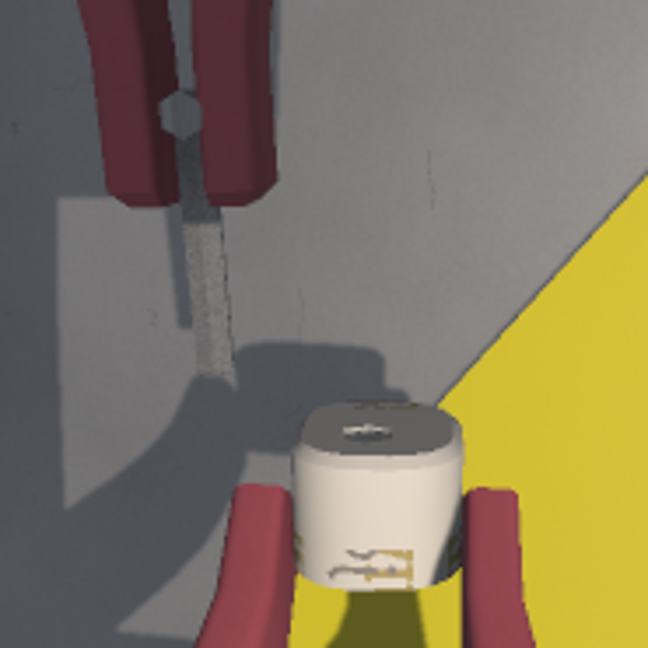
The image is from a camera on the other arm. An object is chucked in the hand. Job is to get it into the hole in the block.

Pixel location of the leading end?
(216,371)

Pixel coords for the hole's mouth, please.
(367,434)

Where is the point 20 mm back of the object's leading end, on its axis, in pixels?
(202,219)

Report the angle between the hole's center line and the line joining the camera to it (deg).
72.4

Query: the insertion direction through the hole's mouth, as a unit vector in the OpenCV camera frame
[-0.02, 0.91, 0.41]

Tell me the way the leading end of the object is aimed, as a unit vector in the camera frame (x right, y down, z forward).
[0.02, 0.93, 0.38]

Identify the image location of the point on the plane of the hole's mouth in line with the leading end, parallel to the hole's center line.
(216,373)

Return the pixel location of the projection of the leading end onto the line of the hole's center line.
(367,431)

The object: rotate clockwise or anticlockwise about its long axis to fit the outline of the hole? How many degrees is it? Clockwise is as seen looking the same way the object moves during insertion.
Can't tell exactly from this view: somewhere between 17.0 degrees clockwise and 24.0 degrees anticlockwise. A closer look or another angle would help.

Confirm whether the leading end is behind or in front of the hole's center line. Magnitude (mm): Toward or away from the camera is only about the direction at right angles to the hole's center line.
28.7 mm behind
